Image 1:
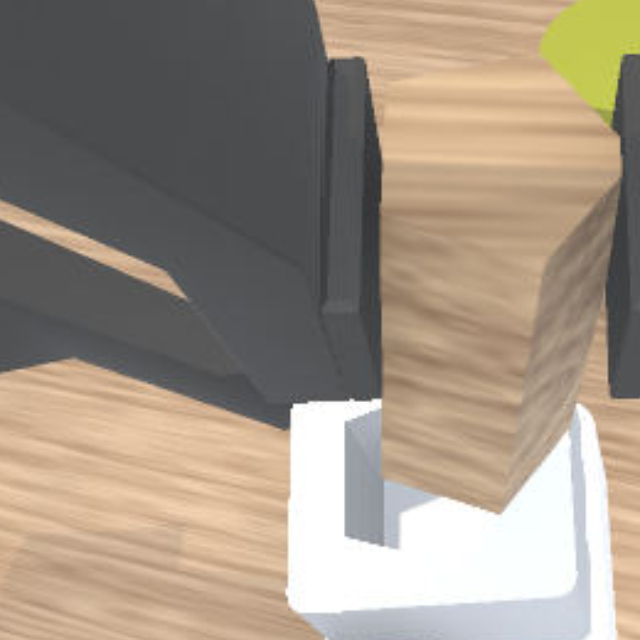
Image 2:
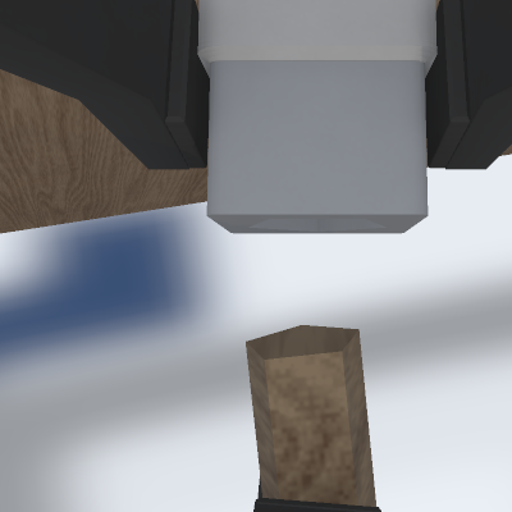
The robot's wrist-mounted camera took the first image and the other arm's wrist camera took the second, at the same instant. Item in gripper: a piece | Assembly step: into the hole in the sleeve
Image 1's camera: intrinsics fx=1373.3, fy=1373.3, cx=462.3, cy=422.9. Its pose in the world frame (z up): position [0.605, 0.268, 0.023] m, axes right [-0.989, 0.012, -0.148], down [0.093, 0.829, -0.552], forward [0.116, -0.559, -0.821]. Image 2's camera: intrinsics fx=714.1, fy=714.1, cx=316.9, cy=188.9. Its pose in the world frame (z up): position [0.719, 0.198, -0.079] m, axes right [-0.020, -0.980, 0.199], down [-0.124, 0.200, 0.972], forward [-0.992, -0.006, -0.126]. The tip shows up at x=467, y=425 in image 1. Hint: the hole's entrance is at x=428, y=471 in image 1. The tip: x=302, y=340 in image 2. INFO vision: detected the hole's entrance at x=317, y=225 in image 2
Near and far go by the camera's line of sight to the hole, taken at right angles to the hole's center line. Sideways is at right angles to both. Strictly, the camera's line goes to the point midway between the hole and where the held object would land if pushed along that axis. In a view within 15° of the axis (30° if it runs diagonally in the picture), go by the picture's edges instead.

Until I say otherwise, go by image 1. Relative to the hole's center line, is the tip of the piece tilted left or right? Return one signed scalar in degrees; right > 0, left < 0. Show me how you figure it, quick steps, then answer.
Tip at x=467, y=425
30 mm back along its center line: x=491, y=205
If it were straight, that would be at x=392, y=249
The difference has a component of 110.2 px right
At about 15.6 px/mm, that's 110.2 / 15.6 = 7.1 mm
Its tail end leans asin(7.1 / 30) = 14° that way, so its tip points left
Final answer: -14
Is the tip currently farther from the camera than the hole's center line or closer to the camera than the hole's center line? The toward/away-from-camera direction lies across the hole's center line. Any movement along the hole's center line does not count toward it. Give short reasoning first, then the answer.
Image 1: tip at x=467, y=425, hole at x=428, y=471
Image 2: tip at x=302, y=340, hole at x=317, y=225
Let g be the gap along the axis, d the offset away from image 1's camera, and s the offset to the right in image 1
s ≈ 5.0 mm
In image 1 it looks 1.8 mm out along the axis: 0.39 g + 0.92 d - 0.04 s = 1.8
In image 2 it looks 16.1 mm out along the axis: 1.0 g - 0.04 d + 0.09 s = 16.1
Solving: g = 15.5 mm, d = -4.4 mm
Final answer: Closer
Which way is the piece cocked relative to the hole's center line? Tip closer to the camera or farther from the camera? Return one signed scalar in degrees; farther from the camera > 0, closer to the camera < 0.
-1
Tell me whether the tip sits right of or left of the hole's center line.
Right
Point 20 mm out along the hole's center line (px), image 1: x=382, y=388
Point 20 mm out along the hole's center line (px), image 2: x=317, y=378
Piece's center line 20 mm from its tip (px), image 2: x=317, y=478
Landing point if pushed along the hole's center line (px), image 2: x=302, y=229
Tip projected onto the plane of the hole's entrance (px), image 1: x=494, y=486
